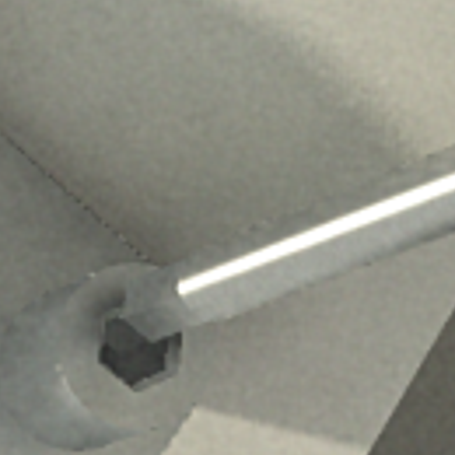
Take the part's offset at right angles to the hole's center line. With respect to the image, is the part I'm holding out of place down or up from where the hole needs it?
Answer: up
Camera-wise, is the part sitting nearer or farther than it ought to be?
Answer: farther
